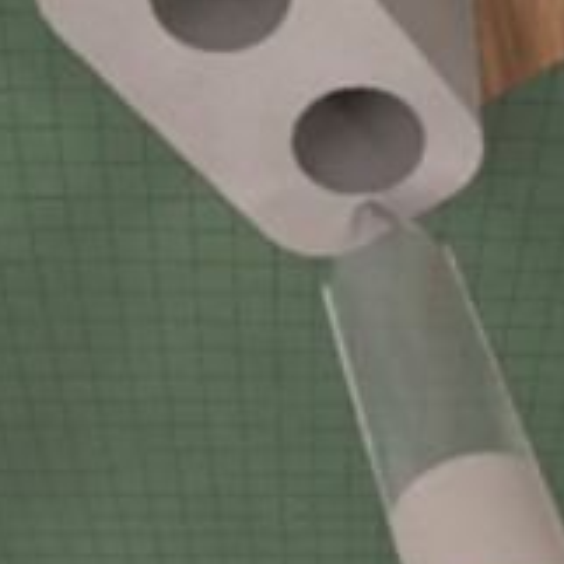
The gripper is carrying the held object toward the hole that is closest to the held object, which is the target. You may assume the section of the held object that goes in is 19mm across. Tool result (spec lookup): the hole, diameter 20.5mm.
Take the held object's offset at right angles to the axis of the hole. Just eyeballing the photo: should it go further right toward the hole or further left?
It should go further left.
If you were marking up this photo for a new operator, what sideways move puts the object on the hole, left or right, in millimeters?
Left, 1.8 mm
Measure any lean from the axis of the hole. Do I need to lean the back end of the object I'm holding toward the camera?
No.
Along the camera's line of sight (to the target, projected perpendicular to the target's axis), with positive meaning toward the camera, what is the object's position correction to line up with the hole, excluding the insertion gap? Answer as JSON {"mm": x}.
{"mm": 7.1}
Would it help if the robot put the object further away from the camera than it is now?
No
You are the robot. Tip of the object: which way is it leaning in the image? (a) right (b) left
b
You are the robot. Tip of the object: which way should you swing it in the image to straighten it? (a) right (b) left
a
